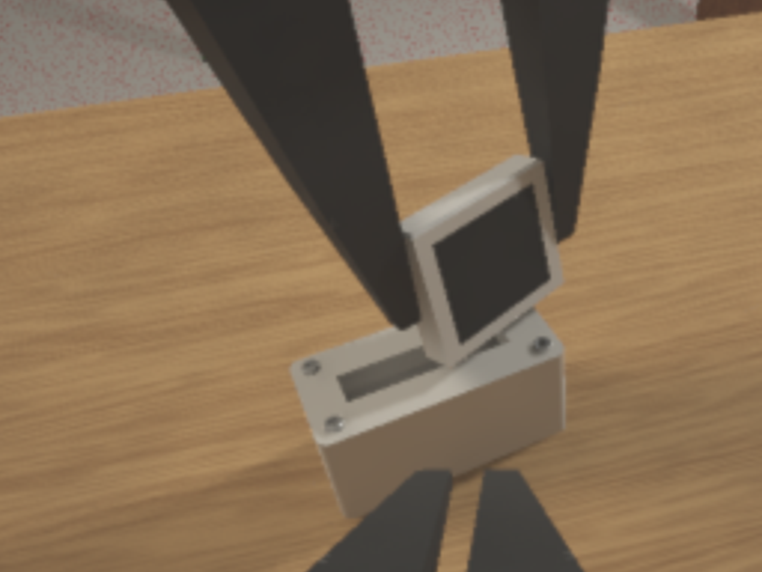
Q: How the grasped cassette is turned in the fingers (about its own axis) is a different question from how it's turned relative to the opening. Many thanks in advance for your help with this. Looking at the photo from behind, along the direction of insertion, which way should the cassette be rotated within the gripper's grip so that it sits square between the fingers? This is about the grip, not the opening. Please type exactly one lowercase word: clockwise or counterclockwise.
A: clockwise

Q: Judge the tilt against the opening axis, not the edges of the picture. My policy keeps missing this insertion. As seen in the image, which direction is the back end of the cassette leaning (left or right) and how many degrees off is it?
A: Left, 6 degrees

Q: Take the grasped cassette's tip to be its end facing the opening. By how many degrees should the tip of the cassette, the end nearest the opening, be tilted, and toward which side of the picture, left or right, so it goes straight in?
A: 6° to the left

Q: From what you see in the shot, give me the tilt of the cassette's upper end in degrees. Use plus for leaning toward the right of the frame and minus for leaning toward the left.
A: -6°

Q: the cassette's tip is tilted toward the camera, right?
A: yes

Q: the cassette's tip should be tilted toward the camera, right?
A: no

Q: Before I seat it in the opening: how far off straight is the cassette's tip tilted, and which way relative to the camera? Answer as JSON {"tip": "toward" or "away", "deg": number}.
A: {"tip": "toward", "deg": 8}

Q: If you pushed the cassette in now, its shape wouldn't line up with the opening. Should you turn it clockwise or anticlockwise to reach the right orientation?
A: Turn it clockwise.

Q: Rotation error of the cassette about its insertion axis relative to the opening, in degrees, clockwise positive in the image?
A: -21

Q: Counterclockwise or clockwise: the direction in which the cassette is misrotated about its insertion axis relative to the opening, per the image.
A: counterclockwise

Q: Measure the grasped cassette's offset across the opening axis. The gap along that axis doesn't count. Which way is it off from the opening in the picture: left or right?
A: Right

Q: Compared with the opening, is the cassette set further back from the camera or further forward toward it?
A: Further back
